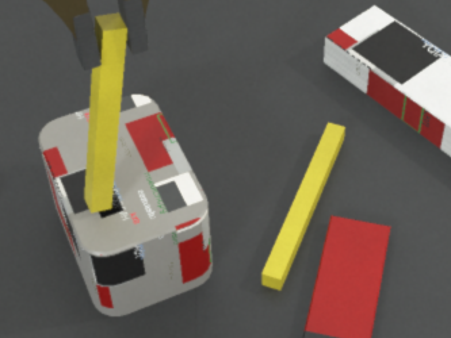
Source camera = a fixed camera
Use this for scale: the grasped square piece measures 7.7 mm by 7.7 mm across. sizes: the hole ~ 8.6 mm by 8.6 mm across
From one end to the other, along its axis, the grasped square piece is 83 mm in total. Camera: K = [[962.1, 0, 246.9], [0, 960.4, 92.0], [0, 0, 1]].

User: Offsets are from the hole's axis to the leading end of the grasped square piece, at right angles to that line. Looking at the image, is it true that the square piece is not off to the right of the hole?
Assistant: Yes
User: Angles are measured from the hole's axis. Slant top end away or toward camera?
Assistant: toward
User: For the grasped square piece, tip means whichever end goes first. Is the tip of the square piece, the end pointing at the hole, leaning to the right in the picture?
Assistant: No
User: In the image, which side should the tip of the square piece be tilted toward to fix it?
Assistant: Right
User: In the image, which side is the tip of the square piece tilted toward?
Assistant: Left
